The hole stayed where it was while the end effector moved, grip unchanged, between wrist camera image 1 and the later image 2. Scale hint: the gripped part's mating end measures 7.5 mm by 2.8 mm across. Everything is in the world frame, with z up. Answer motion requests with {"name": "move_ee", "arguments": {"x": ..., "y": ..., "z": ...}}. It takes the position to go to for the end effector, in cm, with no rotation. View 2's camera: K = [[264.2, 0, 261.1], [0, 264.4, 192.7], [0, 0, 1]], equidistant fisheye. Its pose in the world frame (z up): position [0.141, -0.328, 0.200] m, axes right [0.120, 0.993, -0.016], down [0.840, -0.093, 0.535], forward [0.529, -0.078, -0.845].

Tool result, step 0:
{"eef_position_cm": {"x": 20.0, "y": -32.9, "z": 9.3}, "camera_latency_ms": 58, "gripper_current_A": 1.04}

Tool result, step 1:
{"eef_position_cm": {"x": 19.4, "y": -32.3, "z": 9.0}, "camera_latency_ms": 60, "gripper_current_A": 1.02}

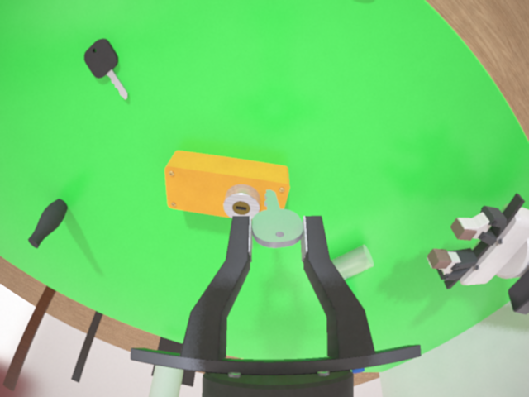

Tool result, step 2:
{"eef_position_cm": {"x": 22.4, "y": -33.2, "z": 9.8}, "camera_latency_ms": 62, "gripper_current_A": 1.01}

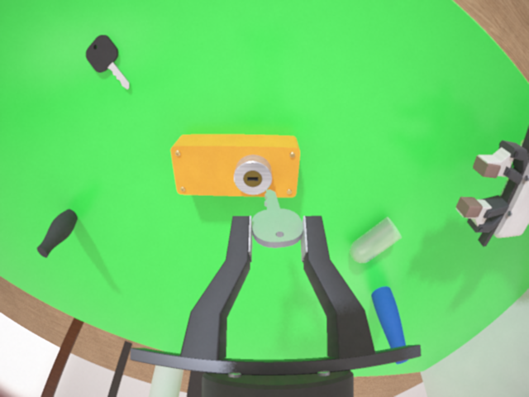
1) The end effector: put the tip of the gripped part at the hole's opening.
{"name": "move_ee", "arguments": {"x": 23.1, "y": -34.3, "z": 6.9}}

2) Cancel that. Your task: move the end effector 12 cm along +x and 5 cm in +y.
{"name": "move_ee", "arguments": {"x": 34.4, "y": -28.2, "z": 9.8}}

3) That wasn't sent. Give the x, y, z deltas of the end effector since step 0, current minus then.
{"x": 2.4, "y": -0.3, "z": 0.5}
